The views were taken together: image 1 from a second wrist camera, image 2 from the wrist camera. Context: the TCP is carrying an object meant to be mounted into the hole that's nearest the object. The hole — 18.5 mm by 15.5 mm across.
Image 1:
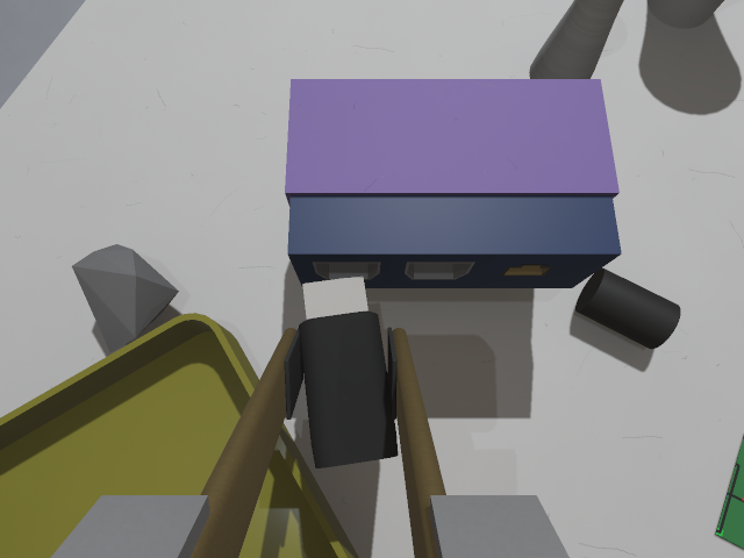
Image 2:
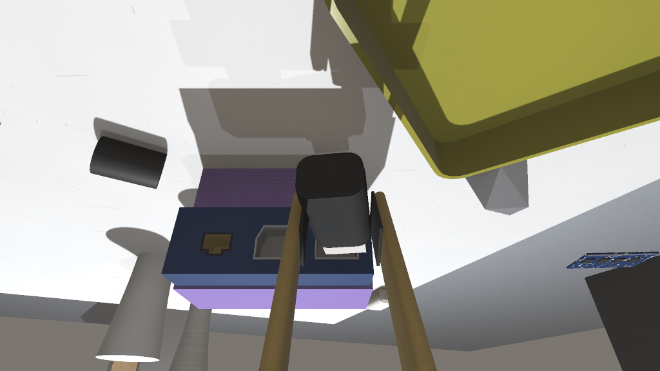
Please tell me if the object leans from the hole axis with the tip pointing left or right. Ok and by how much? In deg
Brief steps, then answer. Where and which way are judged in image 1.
Tip at (334, 286)
50 mm back along its center line: (356, 456)
If it were straight, that would be at (331, 458)
The difference has a component of 25.5 px right
At about 3.6 px/mm, that's 25.5 / 3.6 = 7.1 mm
Its tail end leans asin(7.1 / 50) = 8° that way, so its tip points left
Final answer: 8° left

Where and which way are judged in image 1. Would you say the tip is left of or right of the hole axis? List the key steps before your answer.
Tip at (334, 286), hole at (347, 271)
Gap along the axis ≈ 5.1 mm
Pushed straight in, it lands at (334, 270)
Its miss has a component of 12.8 px left
Scale that way ≈ 3.22 px/mm
Offset = 12.8 / 3.22 = 4.0 mm
Final answer: Left

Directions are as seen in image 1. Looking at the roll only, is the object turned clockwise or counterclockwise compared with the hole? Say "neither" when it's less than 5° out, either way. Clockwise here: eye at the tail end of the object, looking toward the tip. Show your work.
Across its tip, its midline runs from (305, 290) to (363, 282)
Matched to the hole, that would run from (305, 290) to (363, 282)
So it's rolled about 0°
Final answer: neither
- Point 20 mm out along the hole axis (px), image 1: (346, 334)
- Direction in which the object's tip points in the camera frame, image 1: [-0.14, -0.95, 0.29]
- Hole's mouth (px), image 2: (336, 241)
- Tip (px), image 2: (345, 238)
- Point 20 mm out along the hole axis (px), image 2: (337, 222)
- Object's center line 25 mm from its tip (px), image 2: (338, 212)
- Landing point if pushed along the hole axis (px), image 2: (345, 242)

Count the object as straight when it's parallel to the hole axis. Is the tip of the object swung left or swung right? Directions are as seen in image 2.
It's swung right.
